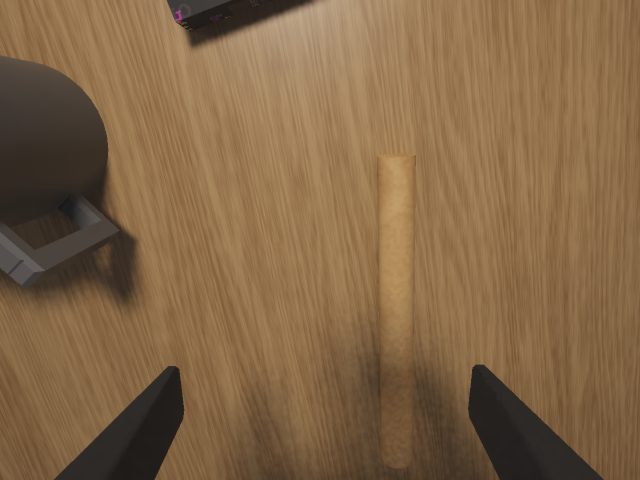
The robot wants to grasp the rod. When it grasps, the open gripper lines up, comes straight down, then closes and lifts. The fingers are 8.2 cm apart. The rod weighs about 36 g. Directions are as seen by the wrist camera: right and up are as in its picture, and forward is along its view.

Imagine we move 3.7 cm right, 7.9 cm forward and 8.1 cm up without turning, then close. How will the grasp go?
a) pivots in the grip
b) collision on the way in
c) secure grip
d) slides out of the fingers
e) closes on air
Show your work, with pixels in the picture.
Open fingertips: [315, 159] and [487, 157]
Their height above the table: 2.8 cm
Way in: clear.
Between the pads: nothing. They close 0.8 cm short of it.
Answer: e
